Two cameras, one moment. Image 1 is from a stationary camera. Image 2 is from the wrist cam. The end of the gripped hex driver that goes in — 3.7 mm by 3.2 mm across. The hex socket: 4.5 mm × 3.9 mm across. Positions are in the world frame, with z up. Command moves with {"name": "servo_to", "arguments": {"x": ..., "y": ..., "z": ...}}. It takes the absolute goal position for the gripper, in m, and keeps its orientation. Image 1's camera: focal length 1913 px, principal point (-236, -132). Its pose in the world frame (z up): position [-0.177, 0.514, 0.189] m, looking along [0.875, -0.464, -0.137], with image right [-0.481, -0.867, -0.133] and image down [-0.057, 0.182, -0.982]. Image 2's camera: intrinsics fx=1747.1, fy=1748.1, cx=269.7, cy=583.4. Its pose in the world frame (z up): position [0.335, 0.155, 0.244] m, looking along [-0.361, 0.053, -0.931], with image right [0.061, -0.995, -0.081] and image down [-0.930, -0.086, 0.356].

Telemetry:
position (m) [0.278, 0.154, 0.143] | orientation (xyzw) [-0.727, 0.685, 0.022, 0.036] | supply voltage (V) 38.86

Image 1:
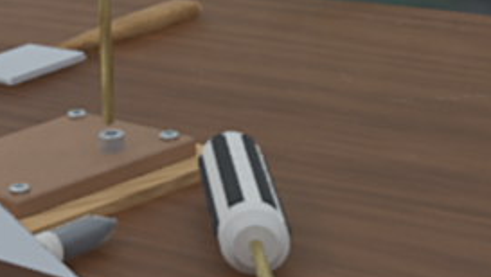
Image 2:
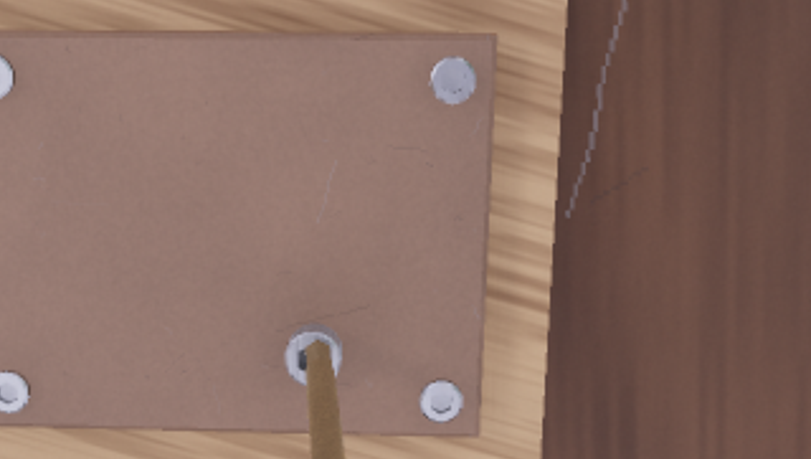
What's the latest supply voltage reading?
38.86 V
